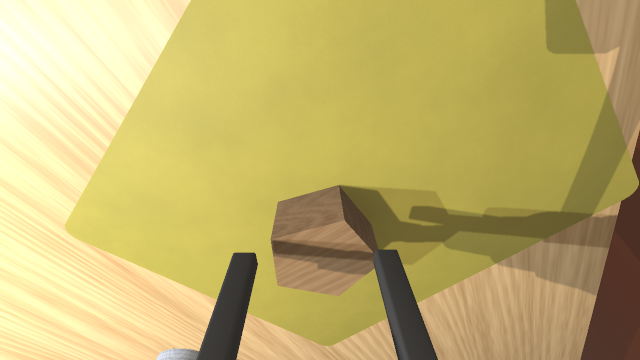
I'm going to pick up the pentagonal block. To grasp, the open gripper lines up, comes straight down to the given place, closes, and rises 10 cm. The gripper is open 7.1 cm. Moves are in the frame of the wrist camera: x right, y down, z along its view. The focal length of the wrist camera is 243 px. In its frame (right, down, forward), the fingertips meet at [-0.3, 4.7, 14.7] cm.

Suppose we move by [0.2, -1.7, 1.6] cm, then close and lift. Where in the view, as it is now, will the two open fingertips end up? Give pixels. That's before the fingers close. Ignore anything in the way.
[266, 226] and [372, 224]

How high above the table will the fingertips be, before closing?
2.9 cm

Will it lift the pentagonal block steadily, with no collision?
Yes

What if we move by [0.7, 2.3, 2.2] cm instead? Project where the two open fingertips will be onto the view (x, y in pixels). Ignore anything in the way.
[274, 282] and [376, 279]

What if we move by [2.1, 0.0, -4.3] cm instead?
[279, 291] and [444, 288]

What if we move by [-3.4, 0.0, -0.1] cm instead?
[200, 259] and [318, 257]

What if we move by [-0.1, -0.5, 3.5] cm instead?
[267, 237] and [362, 235]
